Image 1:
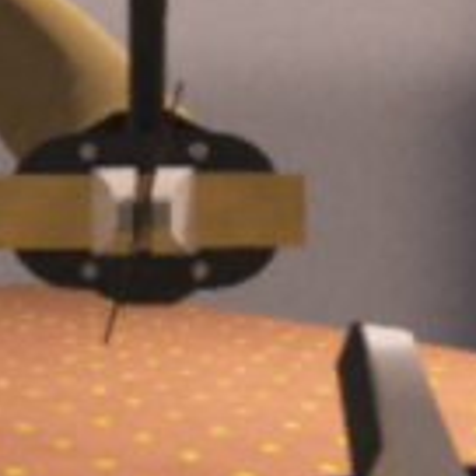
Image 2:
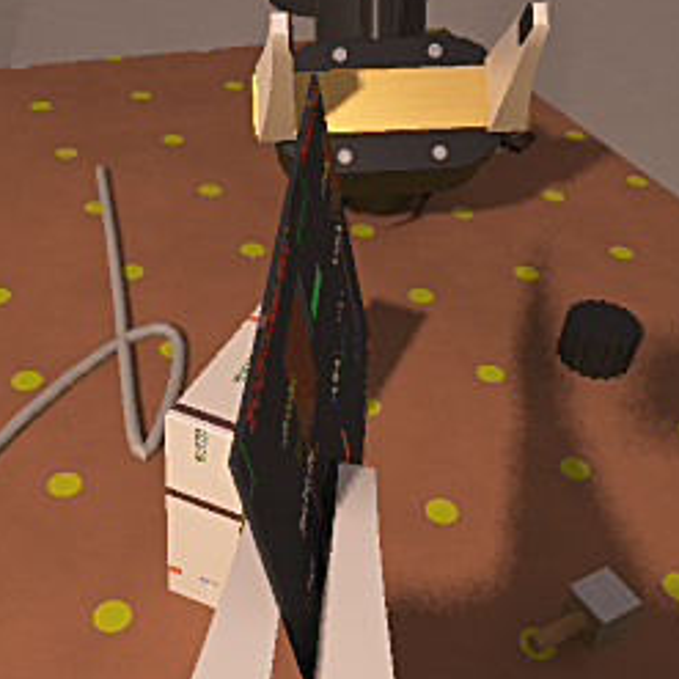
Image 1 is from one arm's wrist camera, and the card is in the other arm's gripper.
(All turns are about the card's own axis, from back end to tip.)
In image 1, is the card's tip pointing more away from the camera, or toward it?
Toward
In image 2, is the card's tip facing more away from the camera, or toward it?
Away
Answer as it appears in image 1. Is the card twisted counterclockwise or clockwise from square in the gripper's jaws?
Clockwise
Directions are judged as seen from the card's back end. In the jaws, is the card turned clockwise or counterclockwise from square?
Counterclockwise
